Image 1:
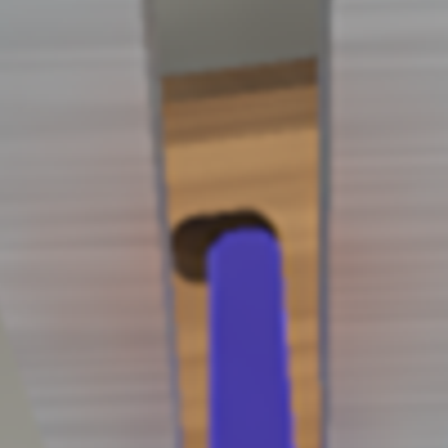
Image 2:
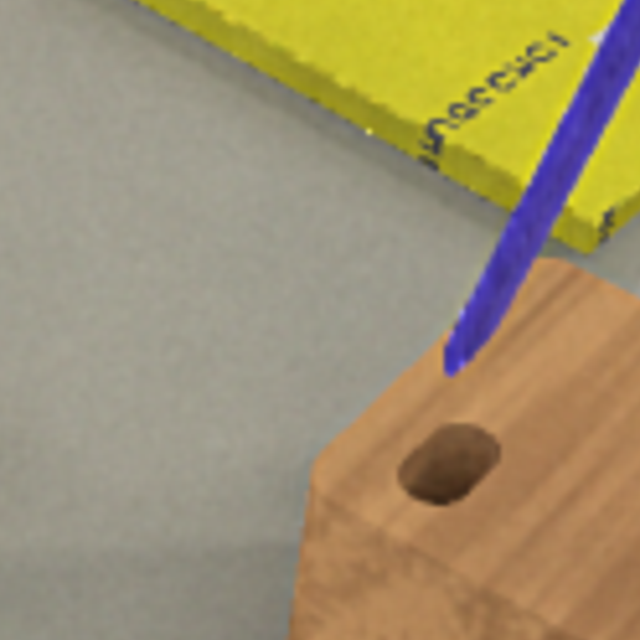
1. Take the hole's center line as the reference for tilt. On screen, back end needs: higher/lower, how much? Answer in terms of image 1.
Higher, 14°
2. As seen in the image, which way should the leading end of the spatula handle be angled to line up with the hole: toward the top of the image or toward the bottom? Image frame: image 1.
bottom
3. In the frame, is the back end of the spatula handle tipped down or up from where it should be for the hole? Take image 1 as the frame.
down
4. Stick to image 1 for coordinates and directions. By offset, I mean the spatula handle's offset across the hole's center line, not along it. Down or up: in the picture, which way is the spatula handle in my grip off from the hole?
up
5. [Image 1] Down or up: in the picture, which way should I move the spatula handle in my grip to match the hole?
down
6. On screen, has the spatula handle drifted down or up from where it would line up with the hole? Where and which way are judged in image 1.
Up
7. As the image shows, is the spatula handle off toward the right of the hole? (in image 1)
Yes
